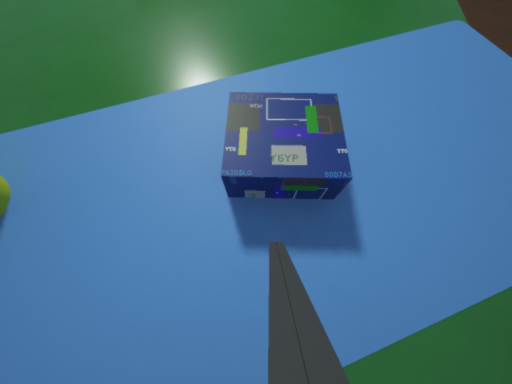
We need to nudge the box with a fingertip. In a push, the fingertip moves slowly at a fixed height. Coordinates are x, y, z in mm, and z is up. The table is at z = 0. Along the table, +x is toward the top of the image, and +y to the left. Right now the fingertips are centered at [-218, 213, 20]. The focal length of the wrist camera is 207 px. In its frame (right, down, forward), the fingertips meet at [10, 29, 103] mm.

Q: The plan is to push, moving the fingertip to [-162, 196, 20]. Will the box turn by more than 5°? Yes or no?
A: Yes

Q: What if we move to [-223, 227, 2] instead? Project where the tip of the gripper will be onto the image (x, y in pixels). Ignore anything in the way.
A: [249, 262]
